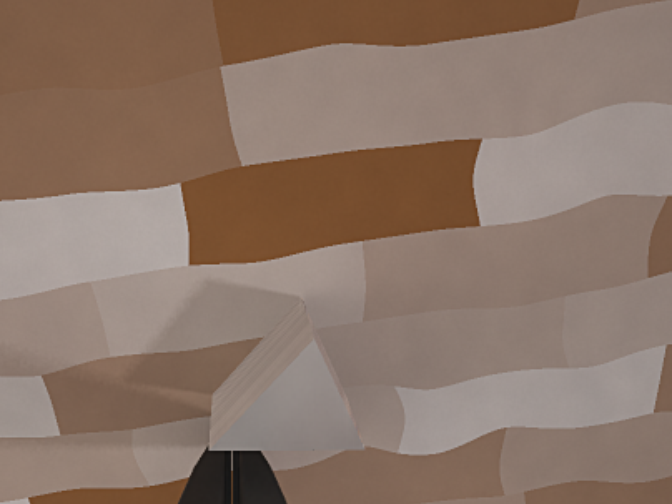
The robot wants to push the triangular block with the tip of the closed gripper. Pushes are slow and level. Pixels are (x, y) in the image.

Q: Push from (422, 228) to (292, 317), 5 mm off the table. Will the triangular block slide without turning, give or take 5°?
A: No.
